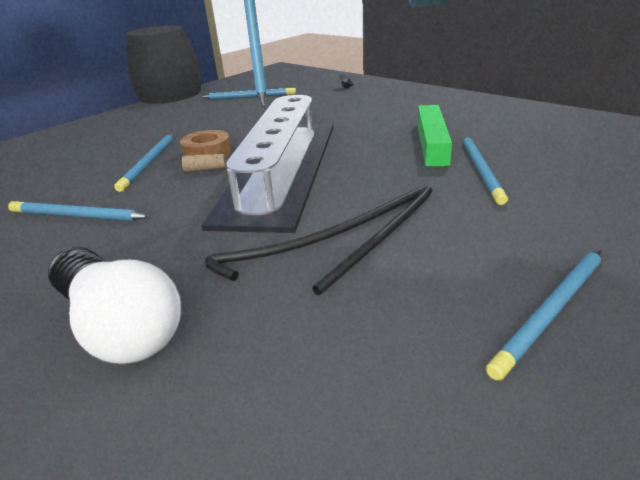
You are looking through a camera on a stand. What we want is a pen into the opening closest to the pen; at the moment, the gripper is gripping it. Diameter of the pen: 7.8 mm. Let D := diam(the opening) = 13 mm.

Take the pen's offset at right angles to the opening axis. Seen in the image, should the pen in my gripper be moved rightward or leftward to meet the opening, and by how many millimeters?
Rightward, 5.1 mm

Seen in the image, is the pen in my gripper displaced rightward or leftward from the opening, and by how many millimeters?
Leftward, 5.1 mm

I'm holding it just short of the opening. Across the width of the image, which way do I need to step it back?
To the right.

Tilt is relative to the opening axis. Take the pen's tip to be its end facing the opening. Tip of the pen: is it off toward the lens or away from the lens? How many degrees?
Toward the lens, 16.1°
